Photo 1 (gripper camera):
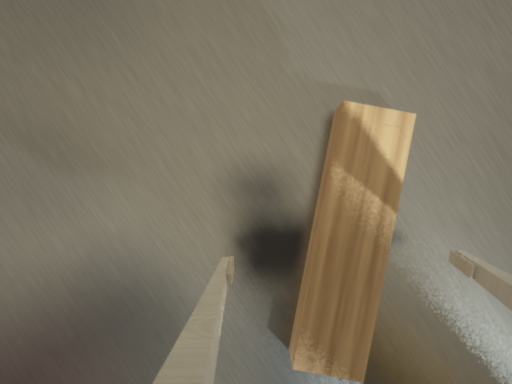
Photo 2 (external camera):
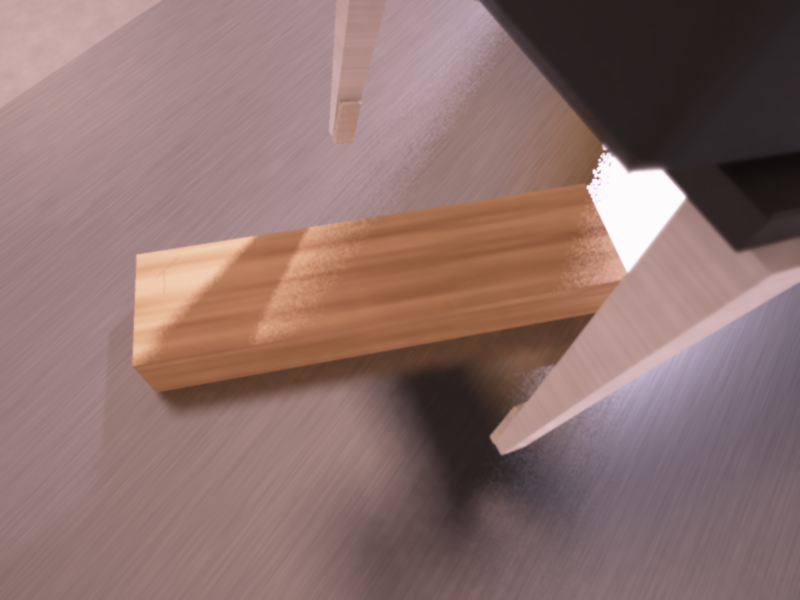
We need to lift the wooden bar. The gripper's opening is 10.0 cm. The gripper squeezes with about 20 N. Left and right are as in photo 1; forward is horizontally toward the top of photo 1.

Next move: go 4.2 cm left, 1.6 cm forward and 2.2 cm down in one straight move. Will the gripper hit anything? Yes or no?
Yes
